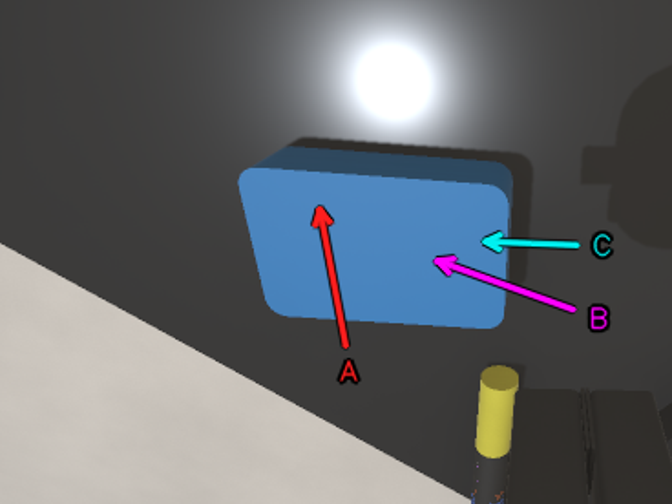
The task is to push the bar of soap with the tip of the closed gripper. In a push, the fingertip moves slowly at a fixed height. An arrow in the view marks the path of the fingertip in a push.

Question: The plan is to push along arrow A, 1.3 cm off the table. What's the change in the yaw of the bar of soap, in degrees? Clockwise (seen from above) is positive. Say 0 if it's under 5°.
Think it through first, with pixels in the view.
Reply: The push goes from [345, 345] to [319, 209].
In the view, it goes mostly up.
The center of mass is at [390, 239].
The push's line passes left of the center of mass.
Pushing up, left of the center of mass, turns it clockwise.
Answer: 34
